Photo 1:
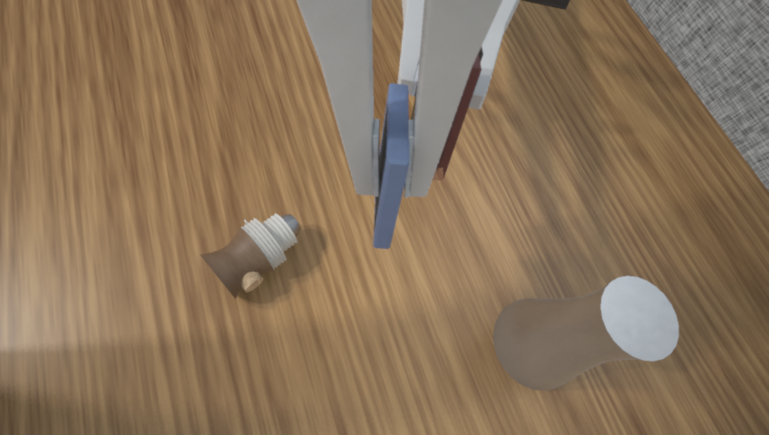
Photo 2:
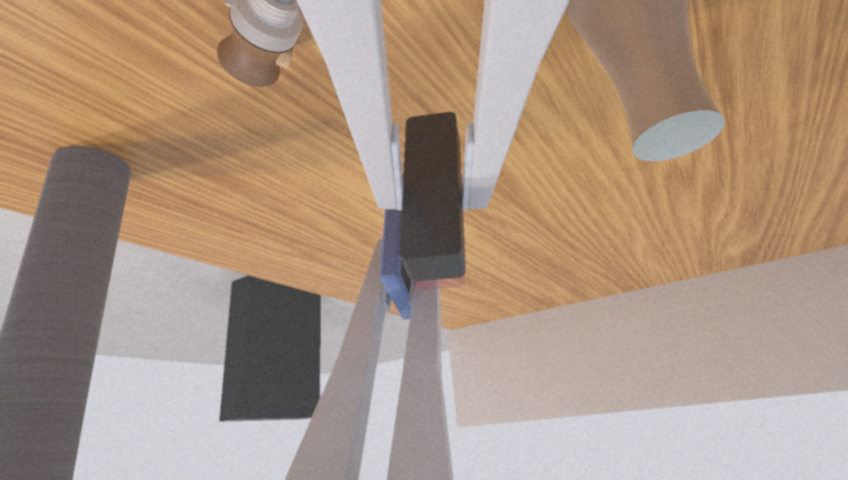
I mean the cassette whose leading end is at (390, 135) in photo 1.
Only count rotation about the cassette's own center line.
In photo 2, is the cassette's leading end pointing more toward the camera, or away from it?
toward
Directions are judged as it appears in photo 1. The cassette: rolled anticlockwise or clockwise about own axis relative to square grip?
clockwise
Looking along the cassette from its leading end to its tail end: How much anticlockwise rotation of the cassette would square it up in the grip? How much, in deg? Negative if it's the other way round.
-6
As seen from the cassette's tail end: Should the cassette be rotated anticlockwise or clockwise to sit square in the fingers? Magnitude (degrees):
6° anticlockwise
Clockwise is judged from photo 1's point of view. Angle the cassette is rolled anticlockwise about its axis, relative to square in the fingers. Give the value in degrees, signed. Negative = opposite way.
-6
